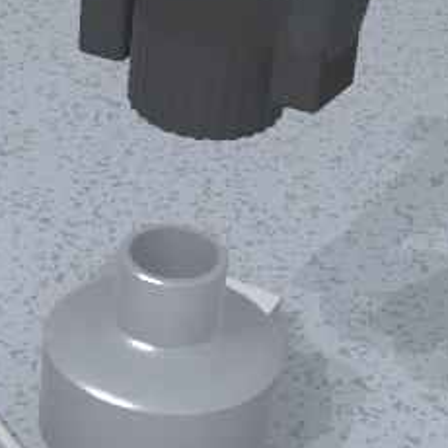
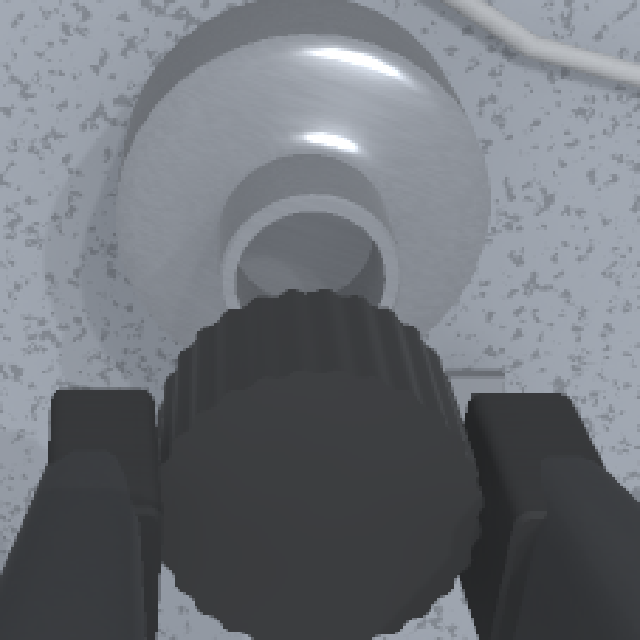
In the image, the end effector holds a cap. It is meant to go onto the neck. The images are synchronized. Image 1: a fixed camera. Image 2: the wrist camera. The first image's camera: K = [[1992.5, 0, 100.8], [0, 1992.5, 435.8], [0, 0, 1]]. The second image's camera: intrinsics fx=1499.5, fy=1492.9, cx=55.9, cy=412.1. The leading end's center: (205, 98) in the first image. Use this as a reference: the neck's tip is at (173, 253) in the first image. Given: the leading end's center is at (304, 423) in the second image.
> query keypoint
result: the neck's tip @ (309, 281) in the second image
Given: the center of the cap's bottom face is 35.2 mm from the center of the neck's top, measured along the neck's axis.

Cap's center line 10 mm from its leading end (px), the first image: (211, 51)

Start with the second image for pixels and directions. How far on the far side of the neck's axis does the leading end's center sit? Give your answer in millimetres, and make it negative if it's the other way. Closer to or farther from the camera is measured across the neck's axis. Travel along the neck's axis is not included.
0.1

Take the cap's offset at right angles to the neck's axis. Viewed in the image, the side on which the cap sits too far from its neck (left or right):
Left
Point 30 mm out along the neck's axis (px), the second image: (327, 396)
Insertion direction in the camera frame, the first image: [-0.07, 0.77, 0.63]

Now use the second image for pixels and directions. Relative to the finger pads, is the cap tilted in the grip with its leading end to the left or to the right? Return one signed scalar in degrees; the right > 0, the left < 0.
4
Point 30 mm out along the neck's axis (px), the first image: (189, 120)
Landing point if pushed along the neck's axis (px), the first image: (186, 255)
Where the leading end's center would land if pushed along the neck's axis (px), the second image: (288, 285)
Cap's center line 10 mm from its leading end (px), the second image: (310, 472)
